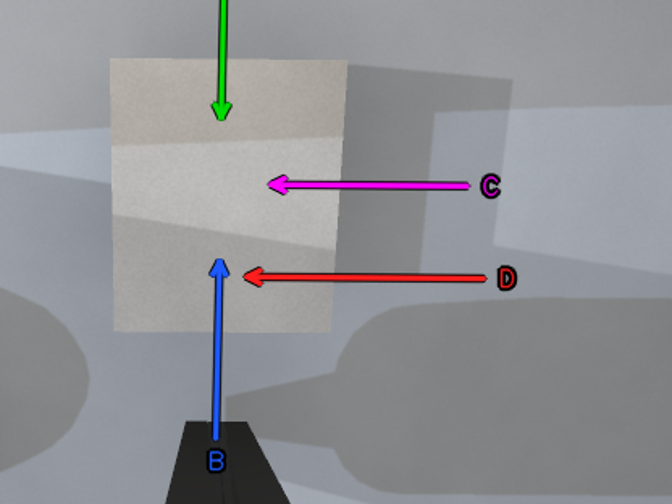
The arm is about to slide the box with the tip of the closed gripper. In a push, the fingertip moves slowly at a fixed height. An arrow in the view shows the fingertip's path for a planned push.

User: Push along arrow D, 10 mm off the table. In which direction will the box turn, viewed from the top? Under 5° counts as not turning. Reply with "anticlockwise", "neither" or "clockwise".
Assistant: clockwise
